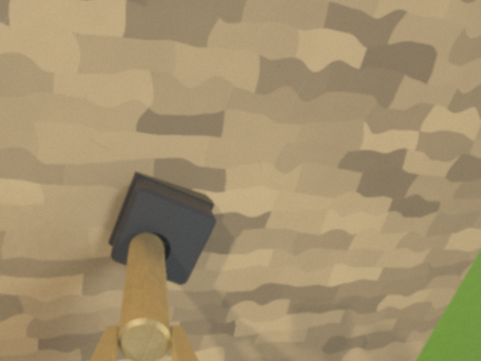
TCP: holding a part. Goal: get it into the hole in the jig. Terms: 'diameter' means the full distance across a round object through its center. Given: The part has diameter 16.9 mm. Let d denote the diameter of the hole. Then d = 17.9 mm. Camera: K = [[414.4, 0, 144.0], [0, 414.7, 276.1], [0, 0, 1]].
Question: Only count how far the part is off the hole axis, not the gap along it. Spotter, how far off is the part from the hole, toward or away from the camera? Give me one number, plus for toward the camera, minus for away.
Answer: +2.7 mm
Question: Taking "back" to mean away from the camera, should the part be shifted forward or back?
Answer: back
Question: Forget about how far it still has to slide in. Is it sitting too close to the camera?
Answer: Yes
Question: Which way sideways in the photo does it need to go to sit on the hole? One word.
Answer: right
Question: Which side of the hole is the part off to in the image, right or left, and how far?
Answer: Left, 3.2 mm
